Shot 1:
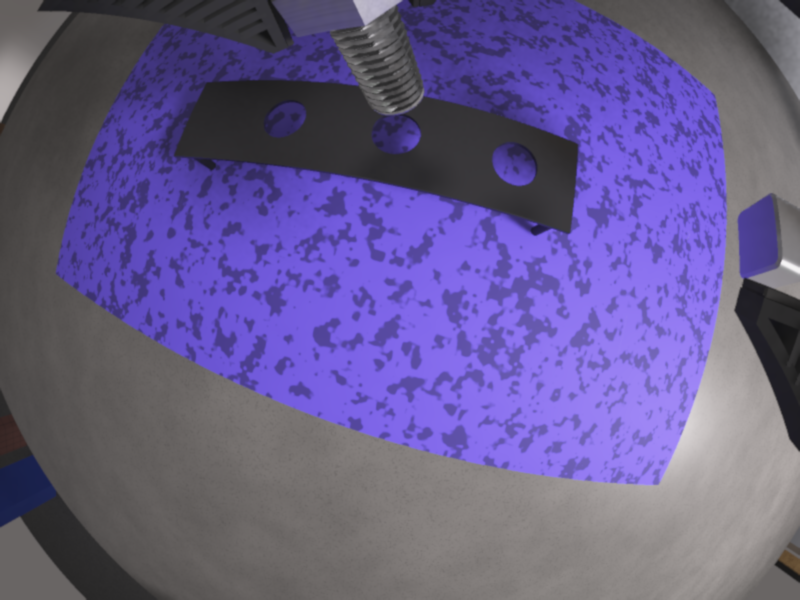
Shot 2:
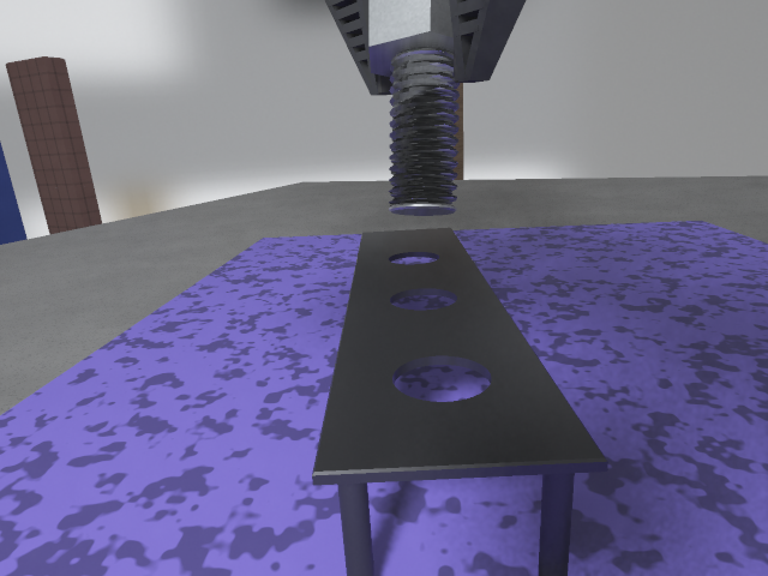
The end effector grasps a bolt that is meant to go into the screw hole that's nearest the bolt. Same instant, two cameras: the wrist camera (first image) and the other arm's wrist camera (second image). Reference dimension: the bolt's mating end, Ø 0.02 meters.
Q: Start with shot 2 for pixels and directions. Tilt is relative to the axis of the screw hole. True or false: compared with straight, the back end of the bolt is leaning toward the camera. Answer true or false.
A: false
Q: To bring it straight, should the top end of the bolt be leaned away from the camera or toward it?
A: Lean it 15.8 degrees toward the camera.
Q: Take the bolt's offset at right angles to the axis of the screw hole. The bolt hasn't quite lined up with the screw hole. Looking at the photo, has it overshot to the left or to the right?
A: It has overshot to the right.
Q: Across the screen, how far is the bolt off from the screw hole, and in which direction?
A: 0.7 mm to the right
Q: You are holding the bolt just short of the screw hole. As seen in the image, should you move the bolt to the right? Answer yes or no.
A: No
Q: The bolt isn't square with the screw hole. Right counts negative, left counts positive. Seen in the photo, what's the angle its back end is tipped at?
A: -2.8°
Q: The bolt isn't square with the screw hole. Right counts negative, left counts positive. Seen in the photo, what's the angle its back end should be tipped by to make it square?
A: 2.8°
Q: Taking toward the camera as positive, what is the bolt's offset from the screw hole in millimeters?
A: 0.8 mm
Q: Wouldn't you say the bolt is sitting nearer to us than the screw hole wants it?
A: Yes
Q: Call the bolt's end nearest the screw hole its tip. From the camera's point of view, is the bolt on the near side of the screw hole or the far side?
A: The near side.
